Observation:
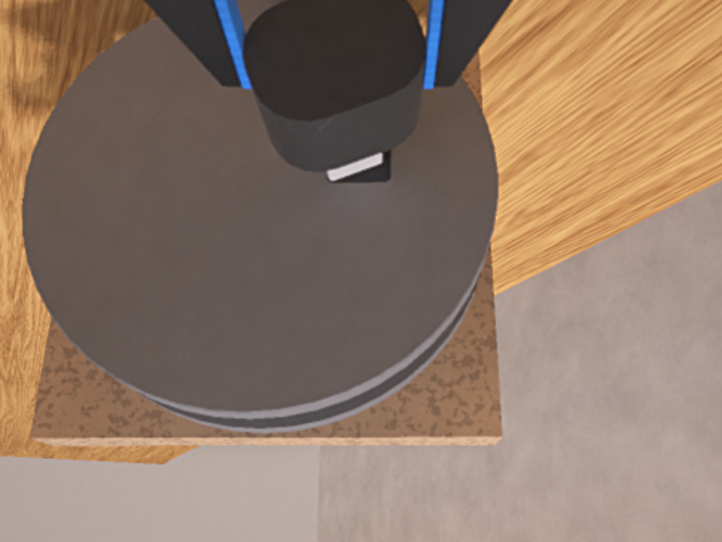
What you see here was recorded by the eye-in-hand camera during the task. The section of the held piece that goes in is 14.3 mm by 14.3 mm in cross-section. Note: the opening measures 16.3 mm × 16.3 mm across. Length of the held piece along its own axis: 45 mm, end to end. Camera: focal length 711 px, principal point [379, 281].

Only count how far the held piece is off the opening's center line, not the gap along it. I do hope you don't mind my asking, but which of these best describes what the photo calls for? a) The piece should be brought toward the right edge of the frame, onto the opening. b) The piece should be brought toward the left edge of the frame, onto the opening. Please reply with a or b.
a
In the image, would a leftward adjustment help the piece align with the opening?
No
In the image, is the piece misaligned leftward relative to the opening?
Yes
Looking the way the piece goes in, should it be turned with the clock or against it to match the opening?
With it
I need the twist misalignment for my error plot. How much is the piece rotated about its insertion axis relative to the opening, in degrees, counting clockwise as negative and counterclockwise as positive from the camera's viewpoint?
21°
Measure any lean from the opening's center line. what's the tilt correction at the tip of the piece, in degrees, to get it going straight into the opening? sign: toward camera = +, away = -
+6°
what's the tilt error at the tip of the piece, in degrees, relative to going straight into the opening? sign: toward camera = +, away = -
-6°
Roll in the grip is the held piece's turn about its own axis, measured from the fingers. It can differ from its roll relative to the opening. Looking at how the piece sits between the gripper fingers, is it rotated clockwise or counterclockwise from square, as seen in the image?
Counterclockwise
